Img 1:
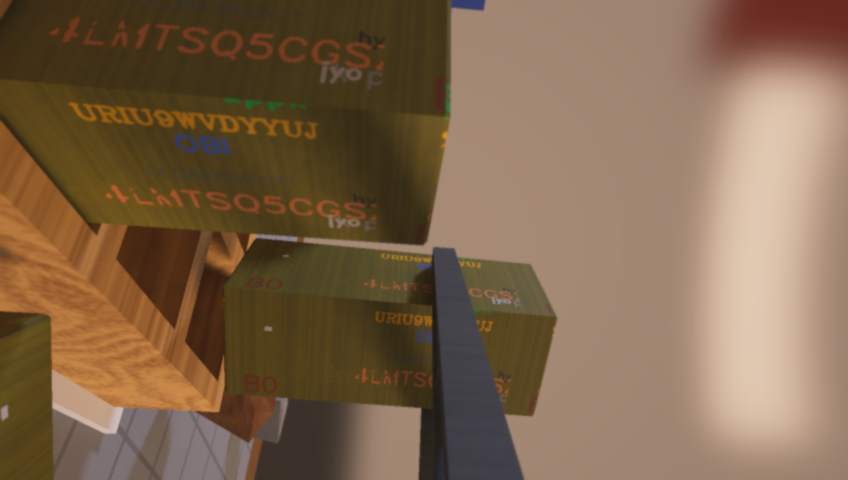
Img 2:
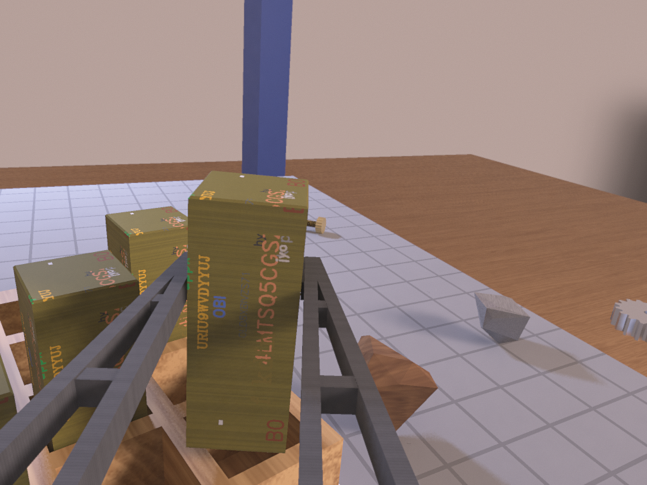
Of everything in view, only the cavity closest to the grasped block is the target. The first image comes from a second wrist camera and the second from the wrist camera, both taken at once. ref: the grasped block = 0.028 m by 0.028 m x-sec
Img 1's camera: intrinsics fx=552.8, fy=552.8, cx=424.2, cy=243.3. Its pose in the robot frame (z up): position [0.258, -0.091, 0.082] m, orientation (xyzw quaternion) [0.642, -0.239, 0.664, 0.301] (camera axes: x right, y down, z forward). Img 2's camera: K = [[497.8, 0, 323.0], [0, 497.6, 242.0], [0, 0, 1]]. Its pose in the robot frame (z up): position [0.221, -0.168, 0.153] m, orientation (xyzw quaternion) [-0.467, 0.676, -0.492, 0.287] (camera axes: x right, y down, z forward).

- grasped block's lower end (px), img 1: (240, 311)
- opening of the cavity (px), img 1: (216, 304)
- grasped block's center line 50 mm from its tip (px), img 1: (440, 328)
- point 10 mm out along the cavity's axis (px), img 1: (256, 307)
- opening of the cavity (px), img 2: (247, 426)
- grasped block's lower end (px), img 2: (242, 418)
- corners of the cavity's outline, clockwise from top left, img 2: (182, 417), (262, 385), (314, 435), (228, 479)
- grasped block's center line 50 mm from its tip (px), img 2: (250, 271)
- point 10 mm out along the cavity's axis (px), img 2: (248, 401)
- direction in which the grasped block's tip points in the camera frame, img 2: [-0.10, 0.93, 0.35]
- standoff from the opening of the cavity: 7 mm
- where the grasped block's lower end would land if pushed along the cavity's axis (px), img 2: (241, 436)
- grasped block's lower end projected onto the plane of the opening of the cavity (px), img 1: (210, 309)
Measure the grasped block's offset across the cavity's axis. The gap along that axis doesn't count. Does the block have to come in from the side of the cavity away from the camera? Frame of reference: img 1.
No
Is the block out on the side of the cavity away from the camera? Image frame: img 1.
No
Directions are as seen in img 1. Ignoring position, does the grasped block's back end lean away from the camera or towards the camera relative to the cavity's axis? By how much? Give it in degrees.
away, 1°
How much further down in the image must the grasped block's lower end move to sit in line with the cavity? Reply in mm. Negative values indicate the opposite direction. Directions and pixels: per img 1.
-1
